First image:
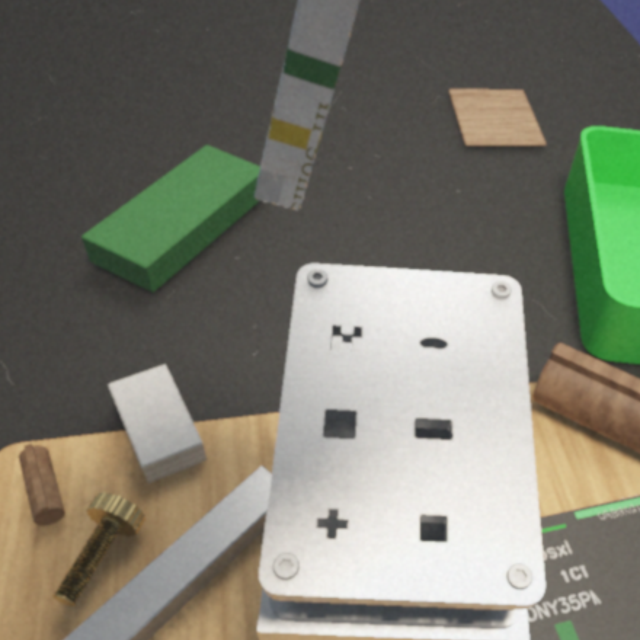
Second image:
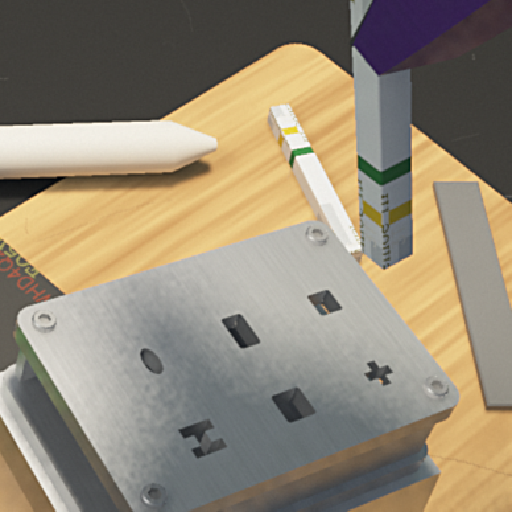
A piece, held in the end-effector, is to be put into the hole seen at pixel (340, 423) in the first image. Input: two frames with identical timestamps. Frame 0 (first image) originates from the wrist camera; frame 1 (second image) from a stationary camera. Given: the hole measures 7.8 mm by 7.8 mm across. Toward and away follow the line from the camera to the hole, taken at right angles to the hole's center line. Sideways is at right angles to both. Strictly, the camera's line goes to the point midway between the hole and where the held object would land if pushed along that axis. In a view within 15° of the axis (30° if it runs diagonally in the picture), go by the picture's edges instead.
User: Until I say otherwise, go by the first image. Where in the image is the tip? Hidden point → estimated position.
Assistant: (278, 194)
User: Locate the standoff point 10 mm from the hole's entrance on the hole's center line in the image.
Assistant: (340, 403)
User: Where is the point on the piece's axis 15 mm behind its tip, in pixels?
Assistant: (300, 106)
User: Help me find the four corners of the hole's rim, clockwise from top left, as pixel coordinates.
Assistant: (324, 408), (357, 410), (355, 439), (322, 438)
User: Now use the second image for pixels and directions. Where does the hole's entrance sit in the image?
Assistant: (293, 404)
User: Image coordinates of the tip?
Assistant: (386, 254)
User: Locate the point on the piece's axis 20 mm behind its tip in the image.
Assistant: (384, 170)
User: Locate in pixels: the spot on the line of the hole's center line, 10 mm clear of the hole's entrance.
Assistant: (306, 377)
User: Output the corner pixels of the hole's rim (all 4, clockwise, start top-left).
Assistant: (269, 396), (297, 386), (317, 413), (289, 423)
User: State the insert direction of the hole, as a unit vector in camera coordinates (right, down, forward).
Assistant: [-0.19, 0.68, 0.71]
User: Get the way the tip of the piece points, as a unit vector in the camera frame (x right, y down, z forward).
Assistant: [0.14, 0.77, 0.62]
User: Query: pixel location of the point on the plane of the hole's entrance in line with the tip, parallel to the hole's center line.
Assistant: (291, 450)
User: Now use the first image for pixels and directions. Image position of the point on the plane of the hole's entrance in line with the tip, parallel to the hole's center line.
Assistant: (300, 394)
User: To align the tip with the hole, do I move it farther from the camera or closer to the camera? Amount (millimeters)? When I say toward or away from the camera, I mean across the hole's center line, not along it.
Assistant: 8.6 mm closer
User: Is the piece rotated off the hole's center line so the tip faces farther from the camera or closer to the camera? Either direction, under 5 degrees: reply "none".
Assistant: Closer
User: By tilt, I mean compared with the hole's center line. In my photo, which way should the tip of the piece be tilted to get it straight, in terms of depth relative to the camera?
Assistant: Away from the camera
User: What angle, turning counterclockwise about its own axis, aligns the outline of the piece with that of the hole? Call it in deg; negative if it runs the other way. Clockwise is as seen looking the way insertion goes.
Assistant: -1
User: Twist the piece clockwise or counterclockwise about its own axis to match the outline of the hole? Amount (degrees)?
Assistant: 1 degree clockwise
